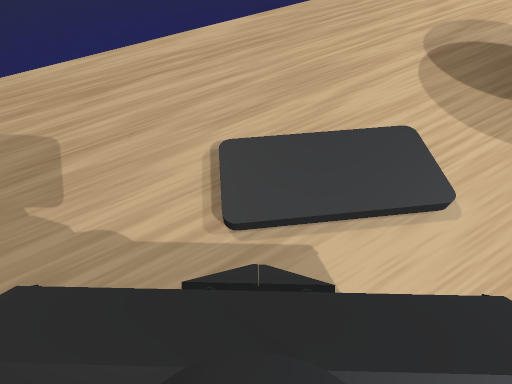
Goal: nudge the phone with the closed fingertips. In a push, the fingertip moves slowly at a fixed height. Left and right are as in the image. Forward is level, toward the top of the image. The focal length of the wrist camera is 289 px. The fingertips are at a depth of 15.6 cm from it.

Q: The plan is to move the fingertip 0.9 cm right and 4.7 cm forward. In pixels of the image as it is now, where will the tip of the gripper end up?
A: [271, 196]

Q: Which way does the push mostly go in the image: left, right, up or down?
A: up

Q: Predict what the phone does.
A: It slides, and turns clockwise by about 10° (seen from above).

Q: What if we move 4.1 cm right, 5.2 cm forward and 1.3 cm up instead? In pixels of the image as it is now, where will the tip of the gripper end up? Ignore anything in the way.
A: [326, 179]

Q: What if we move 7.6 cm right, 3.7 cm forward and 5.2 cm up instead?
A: [421, 152]
